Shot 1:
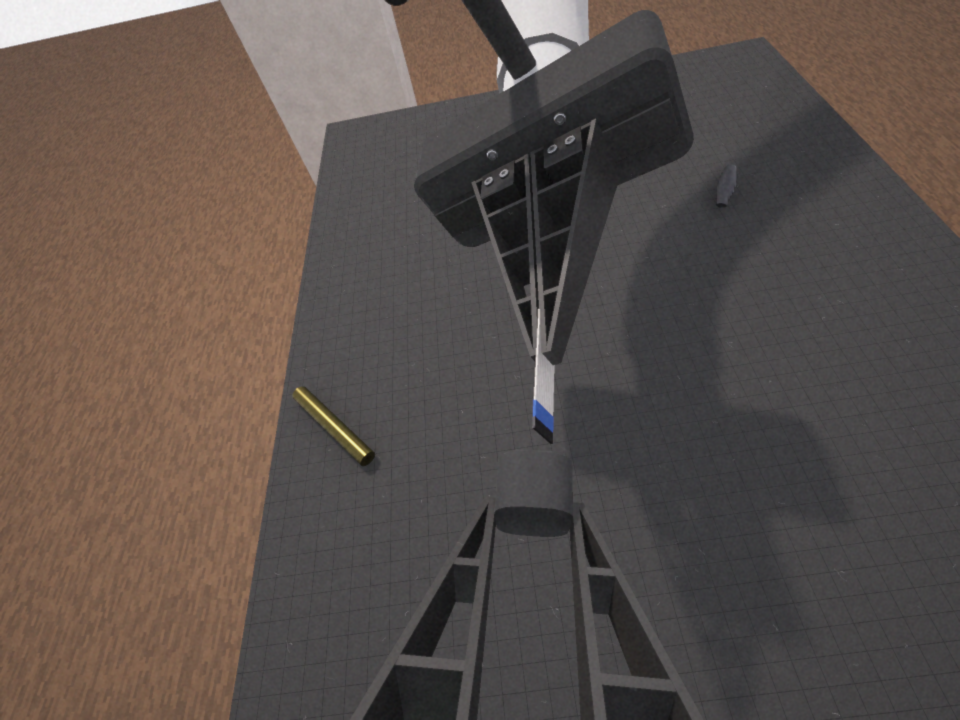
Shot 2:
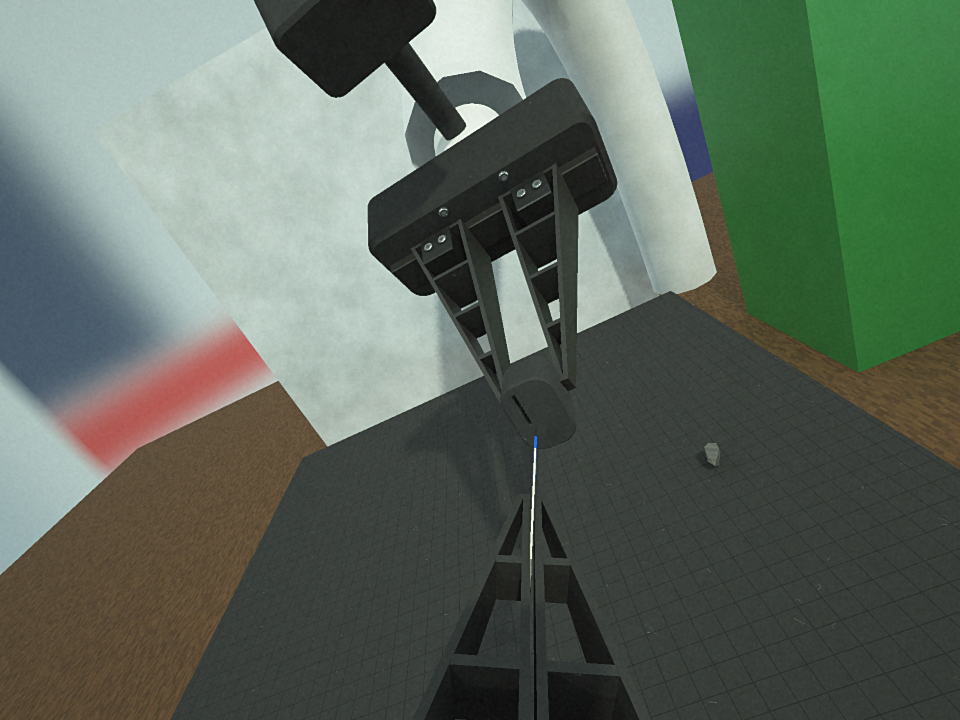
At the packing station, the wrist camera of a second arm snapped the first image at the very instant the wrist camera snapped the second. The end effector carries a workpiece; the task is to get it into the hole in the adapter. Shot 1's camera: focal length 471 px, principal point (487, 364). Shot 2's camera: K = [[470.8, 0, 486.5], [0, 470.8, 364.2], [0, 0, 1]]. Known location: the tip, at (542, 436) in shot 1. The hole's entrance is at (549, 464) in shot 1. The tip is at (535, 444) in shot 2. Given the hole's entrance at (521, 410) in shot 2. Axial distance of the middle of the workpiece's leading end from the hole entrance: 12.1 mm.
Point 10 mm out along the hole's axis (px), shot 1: (550, 432)
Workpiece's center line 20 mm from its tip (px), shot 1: (544, 382)
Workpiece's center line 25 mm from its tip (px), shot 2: (533, 497)
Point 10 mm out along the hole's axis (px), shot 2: (520, 427)
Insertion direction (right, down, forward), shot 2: [0.10, -0.48, 0.87]
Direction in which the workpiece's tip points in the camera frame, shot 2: [0.12, -0.48, 0.87]
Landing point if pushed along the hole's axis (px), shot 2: (535, 423)
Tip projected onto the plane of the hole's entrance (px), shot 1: (542, 472)

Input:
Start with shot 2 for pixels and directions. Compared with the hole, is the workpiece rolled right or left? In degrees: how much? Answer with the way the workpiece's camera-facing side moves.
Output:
28.6° right

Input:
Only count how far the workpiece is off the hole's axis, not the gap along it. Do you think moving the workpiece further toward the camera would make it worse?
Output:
No

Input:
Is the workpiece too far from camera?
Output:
Yes

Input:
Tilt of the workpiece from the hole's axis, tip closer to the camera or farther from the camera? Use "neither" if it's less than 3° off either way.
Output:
neither
